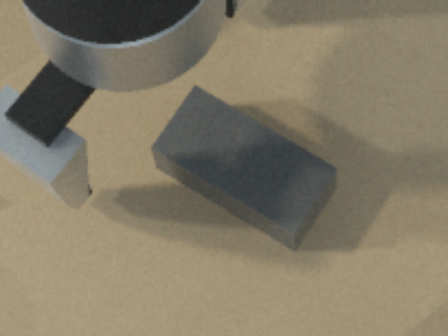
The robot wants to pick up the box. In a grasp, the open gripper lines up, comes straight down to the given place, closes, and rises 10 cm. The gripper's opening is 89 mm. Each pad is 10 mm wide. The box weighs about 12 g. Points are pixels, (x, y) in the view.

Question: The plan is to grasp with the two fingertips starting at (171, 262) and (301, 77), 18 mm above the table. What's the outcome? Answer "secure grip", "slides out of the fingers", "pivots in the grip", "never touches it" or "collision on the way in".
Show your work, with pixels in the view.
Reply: Way in: clear.
The fingers overlap it by 6 mm from their tips.
Width at the pads: 29 mm
Once gripped, the pads press on it head-on.
Weight: about 12 g
Center of mass: (245, 168), 1 mm horizontally from the middle of where it's gripped
The pads can hold that.
Answer: secure grip
